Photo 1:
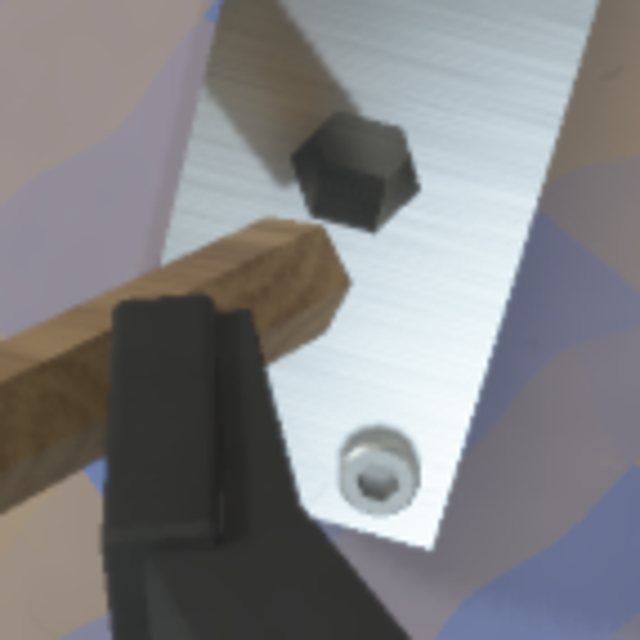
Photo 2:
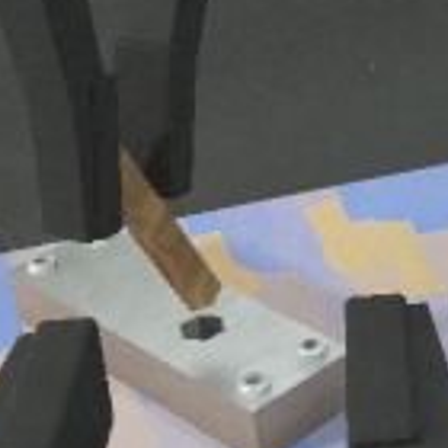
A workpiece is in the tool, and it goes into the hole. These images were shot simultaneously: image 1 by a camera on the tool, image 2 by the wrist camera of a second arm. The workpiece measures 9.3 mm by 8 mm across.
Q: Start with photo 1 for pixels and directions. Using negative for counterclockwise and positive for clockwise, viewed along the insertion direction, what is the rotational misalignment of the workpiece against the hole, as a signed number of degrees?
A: -17°

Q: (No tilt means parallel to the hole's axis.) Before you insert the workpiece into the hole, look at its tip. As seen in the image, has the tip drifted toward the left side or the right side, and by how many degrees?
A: The right side, 25 degrees

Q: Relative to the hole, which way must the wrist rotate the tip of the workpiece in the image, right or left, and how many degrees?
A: Left, 25 degrees

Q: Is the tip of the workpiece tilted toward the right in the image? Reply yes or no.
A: yes

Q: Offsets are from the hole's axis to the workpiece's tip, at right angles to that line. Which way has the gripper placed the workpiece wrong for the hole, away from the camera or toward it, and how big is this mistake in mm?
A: Away from the camera, 4.3 mm.

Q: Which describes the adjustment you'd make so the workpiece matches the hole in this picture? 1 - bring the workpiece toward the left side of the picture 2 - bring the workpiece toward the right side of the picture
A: 2
